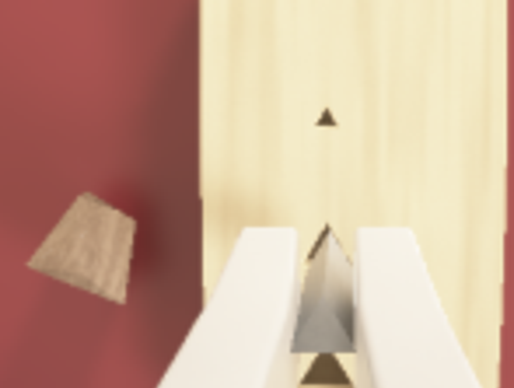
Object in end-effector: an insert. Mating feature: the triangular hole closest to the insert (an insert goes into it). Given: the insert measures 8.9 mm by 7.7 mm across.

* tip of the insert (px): (330, 257)
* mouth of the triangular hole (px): (326, 251)
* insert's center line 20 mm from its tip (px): (327, 282)
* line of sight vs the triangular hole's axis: 12 degrees
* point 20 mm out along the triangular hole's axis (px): (320, 274)
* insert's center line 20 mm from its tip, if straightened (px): (324, 283)
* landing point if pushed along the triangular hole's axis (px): (332, 246)
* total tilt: 1 degree
